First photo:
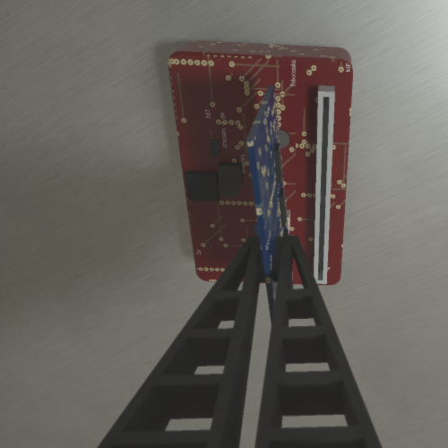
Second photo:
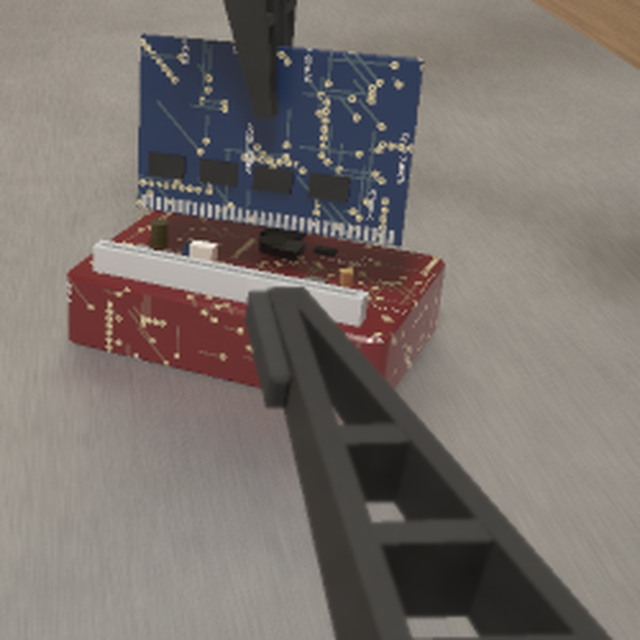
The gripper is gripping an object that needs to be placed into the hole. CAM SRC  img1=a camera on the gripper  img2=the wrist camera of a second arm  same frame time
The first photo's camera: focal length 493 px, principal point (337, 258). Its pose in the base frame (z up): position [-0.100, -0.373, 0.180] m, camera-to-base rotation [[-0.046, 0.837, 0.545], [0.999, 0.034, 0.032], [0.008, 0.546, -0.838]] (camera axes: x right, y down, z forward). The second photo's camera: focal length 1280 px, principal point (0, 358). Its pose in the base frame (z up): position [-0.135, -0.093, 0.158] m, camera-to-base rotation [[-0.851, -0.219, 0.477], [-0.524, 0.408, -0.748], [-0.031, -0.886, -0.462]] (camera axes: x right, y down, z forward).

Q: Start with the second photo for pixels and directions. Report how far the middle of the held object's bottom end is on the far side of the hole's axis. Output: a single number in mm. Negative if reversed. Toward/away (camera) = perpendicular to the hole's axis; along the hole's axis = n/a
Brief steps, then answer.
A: The second photo: leading end at (264, 225), hole at (224, 268)
The first photo: leading end at (282, 194), hole at (323, 198)
Let g be the gap along the axis, d the offset away from the second photo's camera, and s the offset to the right in the second photo
s ≈ 9.2 mm
In the second photo it looks 11.2 mm out along the axis: 0.92 g + 0.4 d - 0.01 s = 11.2
In the first photo it looks -13.1 mm across the axis (right is positive): -0.93 d - 0.36 s = -13.1
Solving: g = 7.7 mm, d = 10.5 mm
Answer: 10.5

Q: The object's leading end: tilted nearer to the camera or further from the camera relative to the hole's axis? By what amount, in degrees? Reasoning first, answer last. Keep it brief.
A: If it were straight, the object would be seen about 69° from end-on
It's seen about 68° from end-on
Its back end leans 69 - 68 = 1° nearer to the camera, so its leading end points further from the camera
Answer: 1 degree further

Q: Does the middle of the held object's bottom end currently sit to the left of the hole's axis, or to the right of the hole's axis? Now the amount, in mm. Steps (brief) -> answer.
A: Leading end at (264, 225), hole at (224, 268)
Gap along the axis ≈ 7.7 mm
Pushed straight in, it lands at (262, 253)
Its miss has a component of 36.9 px to the right
Scale that way ≈ 4.0 px/mm
Offset = 36.9 / 4.0 = 9.2 mm
Answer: 9.2 mm right

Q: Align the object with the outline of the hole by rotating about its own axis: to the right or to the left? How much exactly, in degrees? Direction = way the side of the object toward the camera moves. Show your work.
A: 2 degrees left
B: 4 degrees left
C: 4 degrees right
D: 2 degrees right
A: Across its leading end, its midline runs from (143, 207) to (395, 245)
Matched to the hole, that would run from (146, 204) to (393, 248)
So it's rolled about 4° to the right
Answer: B
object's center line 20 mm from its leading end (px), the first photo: (277, 224)
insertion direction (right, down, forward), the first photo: [-0.01, -0.55, 0.84]
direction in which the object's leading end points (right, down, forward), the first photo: [-0.01, -0.54, 0.84]
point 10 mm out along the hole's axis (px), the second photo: (226, 231)
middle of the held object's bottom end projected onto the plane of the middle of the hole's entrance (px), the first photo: (284, 184)

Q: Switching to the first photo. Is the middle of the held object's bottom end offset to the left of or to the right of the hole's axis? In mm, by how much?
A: 13.5 mm left

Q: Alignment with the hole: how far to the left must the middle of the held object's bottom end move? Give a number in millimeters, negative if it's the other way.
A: -13.5

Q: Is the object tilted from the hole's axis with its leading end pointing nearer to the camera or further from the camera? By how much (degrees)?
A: 0 degrees
